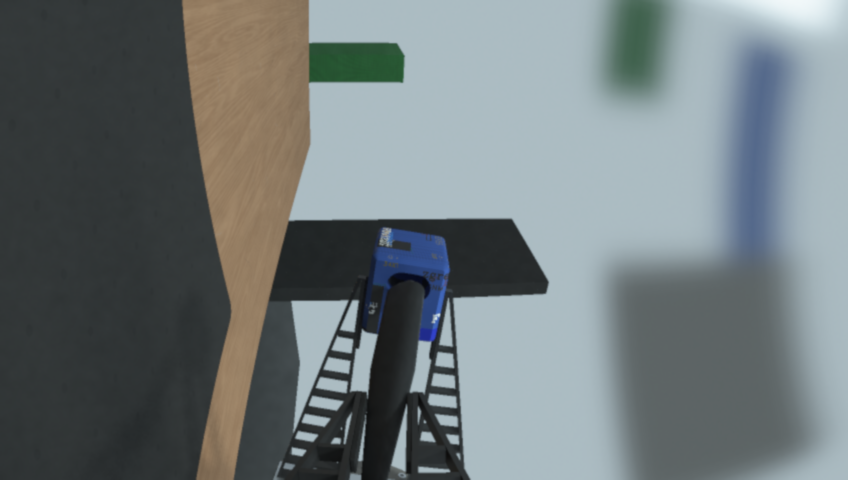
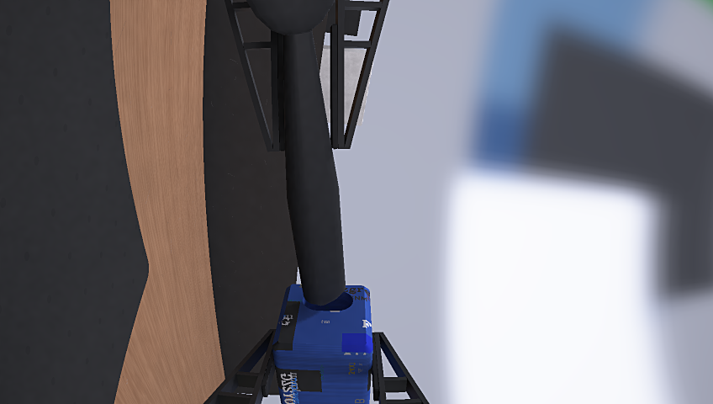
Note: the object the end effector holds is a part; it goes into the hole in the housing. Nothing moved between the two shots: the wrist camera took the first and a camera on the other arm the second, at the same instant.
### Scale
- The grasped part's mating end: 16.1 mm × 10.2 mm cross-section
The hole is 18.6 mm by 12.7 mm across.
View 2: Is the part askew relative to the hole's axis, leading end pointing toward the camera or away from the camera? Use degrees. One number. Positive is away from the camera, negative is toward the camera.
12.6

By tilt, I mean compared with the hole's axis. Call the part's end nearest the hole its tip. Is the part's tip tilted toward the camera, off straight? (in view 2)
No.

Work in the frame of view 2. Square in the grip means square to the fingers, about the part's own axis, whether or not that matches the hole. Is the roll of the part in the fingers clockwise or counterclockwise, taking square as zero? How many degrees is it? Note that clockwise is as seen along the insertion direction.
25.3 degrees counterclockwise

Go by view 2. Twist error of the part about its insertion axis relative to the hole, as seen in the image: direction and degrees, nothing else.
counterclockwise 34.0°

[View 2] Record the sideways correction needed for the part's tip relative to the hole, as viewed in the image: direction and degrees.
Left, 3.7°

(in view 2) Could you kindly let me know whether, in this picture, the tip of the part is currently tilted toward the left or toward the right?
The tip is tilted toward the right.

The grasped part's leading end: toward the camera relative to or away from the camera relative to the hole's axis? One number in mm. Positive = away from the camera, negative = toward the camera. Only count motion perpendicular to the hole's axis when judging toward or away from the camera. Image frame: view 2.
0.4

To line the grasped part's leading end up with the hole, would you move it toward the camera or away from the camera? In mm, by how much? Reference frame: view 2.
0.4 mm toward
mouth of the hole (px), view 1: x=408, y=287
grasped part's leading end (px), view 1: x=406, y=287
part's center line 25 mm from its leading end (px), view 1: x=399, y=327
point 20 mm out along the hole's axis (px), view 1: x=407, y=309
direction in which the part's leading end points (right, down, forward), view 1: [0.07, -0.52, 0.85]
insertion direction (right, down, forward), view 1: [-0.01, -0.33, 0.94]
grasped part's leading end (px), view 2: x=325, y=297
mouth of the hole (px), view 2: x=327, y=300
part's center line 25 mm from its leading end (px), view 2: x=319, y=246
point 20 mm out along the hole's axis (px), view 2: x=326, y=253
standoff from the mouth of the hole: 1.1 mm
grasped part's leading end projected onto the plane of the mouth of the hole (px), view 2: x=325, y=299
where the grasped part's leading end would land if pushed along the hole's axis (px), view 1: x=406, y=286

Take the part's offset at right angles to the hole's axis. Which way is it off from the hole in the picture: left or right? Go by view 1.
Left
